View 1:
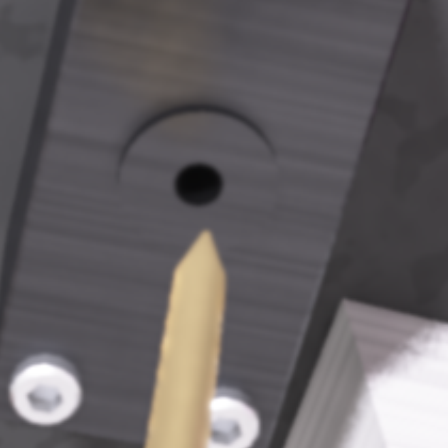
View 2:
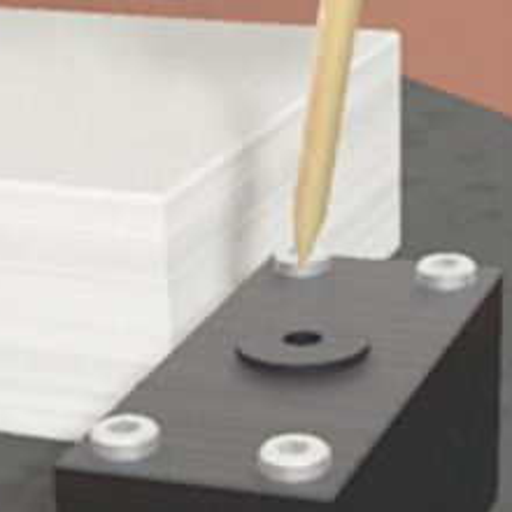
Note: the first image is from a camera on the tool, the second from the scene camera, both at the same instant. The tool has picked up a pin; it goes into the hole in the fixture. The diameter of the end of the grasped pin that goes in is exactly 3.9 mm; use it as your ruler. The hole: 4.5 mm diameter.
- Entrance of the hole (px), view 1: (198, 184)
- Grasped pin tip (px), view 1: (206, 234)
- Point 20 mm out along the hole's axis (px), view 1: (219, 335)
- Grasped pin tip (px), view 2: (300, 267)
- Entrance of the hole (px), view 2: (302, 338)
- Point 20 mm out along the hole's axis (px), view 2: (298, 158)
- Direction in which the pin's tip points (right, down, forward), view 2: [-0.12, 0.87, 0.47]
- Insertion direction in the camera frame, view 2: [0.05, 0.89, 0.46]
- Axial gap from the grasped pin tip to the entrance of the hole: 8 mm
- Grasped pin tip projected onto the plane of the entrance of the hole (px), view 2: (301, 340)
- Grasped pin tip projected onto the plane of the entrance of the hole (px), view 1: (198, 178)

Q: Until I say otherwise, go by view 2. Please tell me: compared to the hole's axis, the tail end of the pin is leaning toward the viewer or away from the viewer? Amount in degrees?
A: 1° toward

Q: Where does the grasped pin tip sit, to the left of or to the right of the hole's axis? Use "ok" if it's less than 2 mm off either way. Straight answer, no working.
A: ok

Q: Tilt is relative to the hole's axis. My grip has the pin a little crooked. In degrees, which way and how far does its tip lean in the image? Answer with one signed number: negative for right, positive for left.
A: 9°

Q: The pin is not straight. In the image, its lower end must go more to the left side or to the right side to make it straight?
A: right
